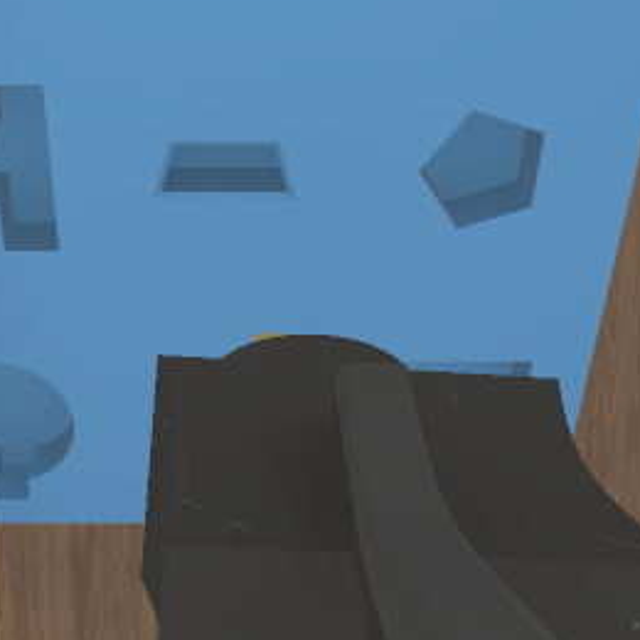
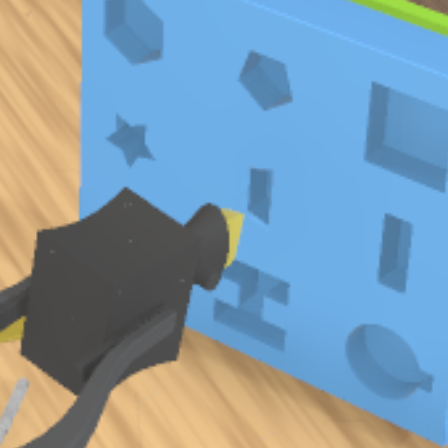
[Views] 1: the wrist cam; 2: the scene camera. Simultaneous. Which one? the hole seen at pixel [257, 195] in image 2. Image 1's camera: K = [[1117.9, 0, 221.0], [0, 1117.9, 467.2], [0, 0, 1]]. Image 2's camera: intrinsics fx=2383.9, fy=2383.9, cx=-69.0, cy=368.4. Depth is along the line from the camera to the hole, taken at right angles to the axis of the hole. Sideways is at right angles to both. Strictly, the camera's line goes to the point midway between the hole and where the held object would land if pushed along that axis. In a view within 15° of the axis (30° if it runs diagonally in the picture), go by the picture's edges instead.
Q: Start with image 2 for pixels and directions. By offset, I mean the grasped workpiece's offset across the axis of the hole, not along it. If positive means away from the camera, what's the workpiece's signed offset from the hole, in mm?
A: -15 mm
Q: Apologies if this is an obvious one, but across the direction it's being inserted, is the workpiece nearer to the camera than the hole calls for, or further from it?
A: nearer
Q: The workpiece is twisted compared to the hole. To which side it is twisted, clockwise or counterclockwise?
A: Clockwise
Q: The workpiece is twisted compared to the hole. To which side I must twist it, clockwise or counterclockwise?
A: Counterclockwise
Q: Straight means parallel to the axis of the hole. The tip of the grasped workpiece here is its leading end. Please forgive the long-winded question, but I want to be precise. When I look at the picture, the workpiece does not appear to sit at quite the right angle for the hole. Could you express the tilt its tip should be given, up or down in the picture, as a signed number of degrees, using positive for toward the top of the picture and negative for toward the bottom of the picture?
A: +8°
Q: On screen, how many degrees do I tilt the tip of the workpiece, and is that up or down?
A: 8°, up
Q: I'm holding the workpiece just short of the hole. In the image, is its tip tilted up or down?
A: Down
